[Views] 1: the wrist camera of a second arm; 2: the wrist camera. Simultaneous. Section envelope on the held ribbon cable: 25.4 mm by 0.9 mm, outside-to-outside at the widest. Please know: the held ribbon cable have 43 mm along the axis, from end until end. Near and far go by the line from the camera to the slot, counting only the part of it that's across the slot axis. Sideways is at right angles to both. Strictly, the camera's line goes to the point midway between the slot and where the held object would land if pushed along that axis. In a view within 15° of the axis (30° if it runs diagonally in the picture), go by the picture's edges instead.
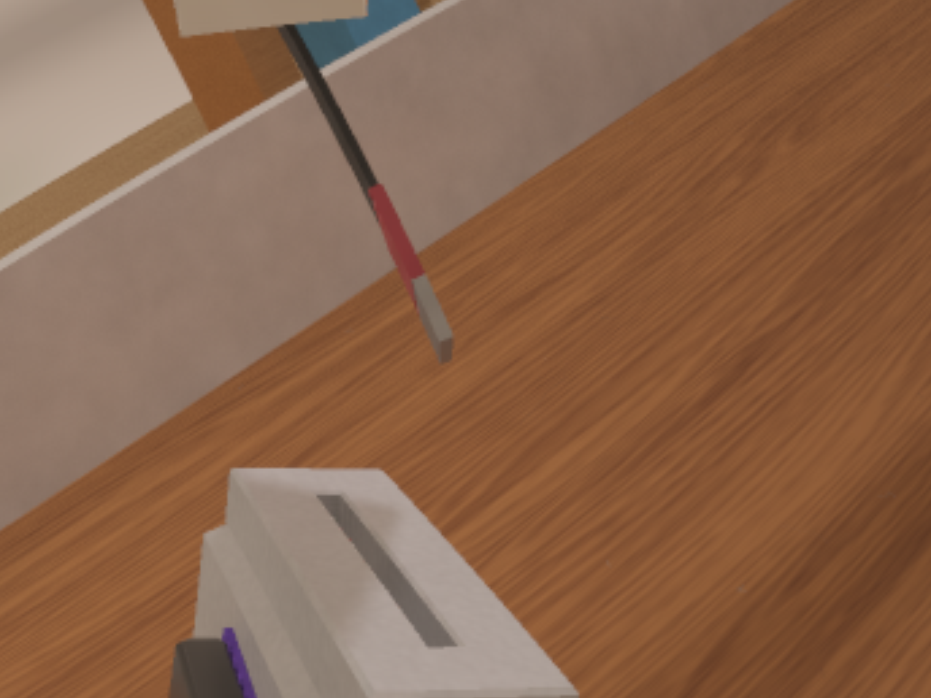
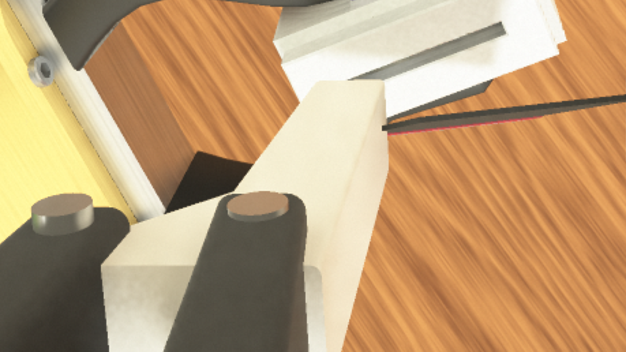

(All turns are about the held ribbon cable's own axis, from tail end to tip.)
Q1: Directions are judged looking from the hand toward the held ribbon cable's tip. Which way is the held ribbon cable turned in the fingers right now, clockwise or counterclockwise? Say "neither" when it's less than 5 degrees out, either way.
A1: Counterclockwise

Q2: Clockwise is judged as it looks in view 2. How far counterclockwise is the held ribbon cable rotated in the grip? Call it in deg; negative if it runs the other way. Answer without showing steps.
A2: 6
